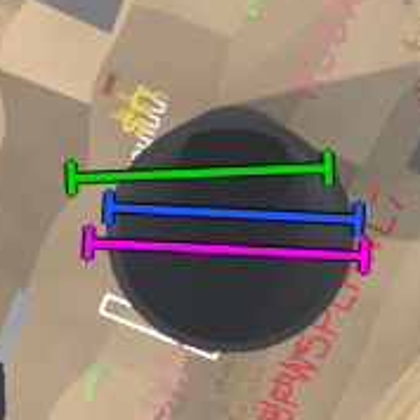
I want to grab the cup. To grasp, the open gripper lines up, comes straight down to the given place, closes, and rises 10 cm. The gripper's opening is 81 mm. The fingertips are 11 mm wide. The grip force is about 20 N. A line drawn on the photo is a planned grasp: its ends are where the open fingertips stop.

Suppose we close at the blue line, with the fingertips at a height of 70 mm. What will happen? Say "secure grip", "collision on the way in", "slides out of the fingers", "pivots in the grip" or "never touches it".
secure grip
